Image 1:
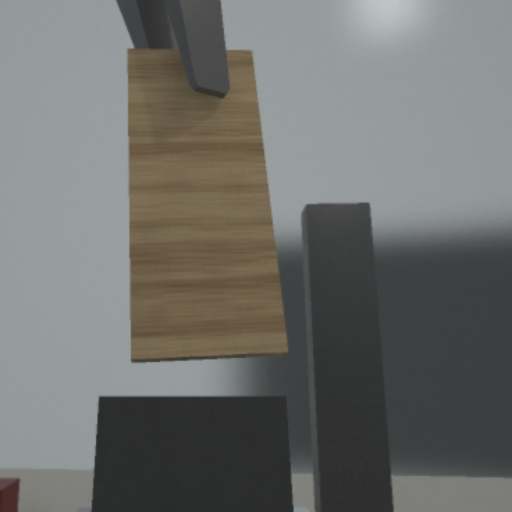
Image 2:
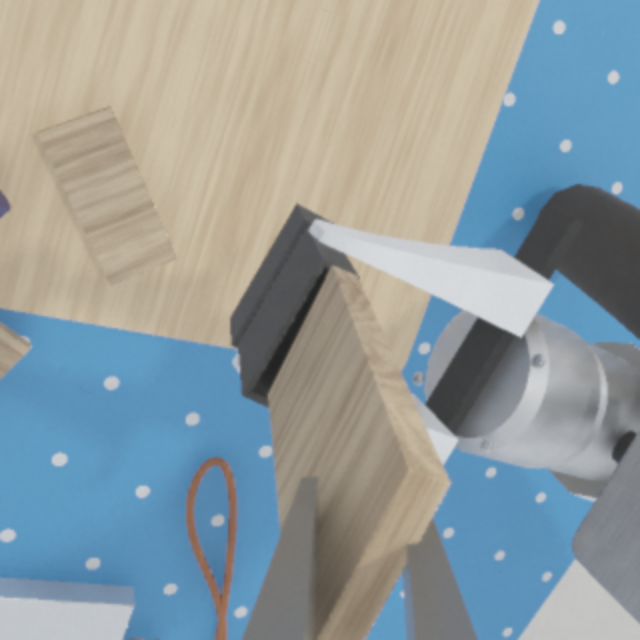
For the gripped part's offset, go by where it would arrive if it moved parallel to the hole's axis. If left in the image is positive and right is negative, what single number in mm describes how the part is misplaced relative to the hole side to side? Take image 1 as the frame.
-4 mm
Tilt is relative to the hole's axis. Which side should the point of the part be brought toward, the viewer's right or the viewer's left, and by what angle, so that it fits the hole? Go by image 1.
The viewer's left, 3°
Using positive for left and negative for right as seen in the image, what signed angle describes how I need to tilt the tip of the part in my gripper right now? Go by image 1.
3°
